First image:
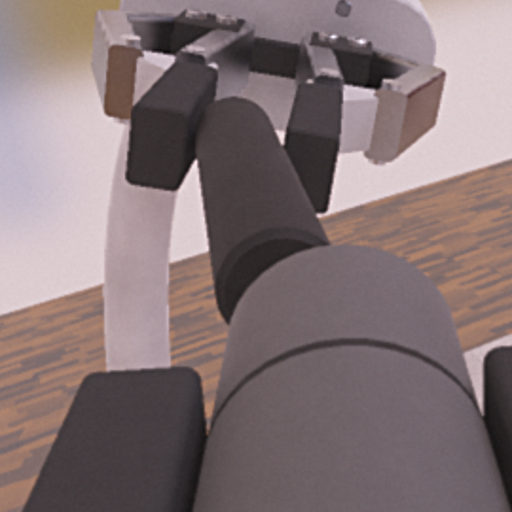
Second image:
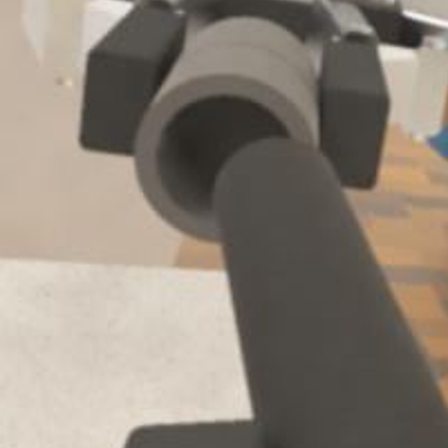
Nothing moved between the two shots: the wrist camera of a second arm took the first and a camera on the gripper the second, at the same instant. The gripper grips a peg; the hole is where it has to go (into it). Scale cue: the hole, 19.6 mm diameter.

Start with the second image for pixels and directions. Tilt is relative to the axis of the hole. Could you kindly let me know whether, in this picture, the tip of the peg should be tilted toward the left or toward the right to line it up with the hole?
The tip should be tilted toward the right.

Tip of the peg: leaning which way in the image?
Left

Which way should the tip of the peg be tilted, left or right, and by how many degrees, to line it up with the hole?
Right, 10 degrees

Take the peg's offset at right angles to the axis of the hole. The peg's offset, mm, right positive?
7 mm

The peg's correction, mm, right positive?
-7 mm
